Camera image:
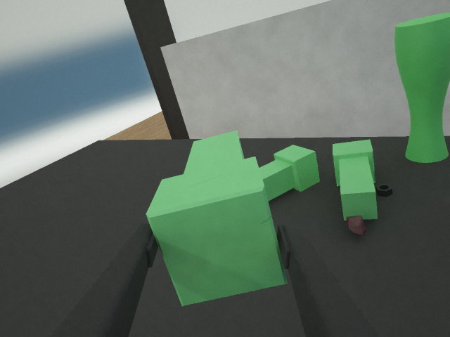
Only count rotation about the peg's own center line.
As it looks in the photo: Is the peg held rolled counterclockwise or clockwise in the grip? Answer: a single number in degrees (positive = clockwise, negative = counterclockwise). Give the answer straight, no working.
-16
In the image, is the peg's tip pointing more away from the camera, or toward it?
away
